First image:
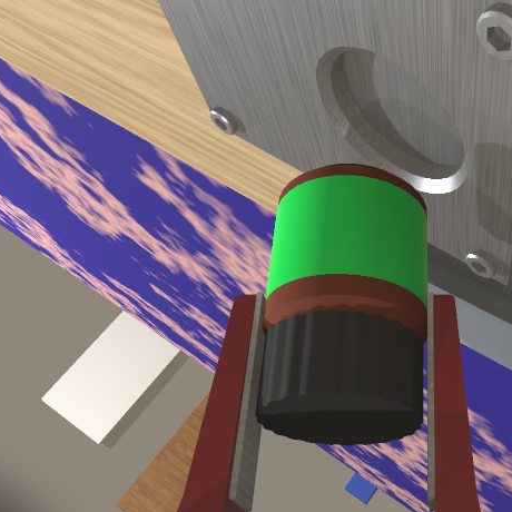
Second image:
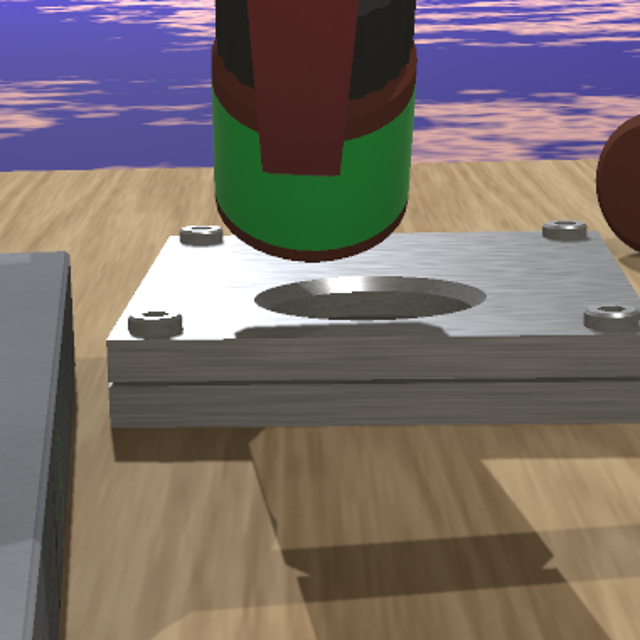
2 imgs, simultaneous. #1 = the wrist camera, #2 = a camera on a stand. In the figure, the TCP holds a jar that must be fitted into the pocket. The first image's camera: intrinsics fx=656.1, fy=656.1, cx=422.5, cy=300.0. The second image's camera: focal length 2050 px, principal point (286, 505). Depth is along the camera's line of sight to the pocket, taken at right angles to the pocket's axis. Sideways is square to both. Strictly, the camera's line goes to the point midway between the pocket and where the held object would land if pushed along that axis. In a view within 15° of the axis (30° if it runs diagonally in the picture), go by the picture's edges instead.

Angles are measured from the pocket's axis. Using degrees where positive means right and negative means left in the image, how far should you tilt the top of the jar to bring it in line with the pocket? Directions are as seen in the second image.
-2°

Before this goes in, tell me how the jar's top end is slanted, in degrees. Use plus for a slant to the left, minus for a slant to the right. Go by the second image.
-2°

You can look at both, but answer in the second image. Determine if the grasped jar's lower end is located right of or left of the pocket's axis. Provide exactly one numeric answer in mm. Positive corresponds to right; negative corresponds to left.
-7.6

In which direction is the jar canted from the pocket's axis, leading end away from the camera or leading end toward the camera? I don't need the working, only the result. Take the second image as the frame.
away

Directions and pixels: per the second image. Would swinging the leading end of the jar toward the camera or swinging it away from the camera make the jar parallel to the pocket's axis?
toward
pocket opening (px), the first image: (390, 126)
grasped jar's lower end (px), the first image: (353, 204)
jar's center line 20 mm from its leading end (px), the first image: (347, 306)
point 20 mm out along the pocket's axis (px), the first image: (317, 210)
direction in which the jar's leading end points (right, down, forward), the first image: [0.00, -0.88, 0.48]
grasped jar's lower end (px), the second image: (311, 206)
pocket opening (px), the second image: (370, 297)
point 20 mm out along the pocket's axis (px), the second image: (368, 146)
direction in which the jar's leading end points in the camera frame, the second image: [-0.01, 0.63, 0.77]
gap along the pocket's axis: 12.3 mm
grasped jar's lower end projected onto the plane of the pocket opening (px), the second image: (312, 298)
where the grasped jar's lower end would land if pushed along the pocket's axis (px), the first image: (394, 155)

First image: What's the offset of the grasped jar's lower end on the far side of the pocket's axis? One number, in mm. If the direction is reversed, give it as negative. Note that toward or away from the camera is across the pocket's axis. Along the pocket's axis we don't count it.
6.6

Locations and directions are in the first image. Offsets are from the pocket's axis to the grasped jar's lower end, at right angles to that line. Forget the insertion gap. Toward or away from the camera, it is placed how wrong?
Too far away from the camera
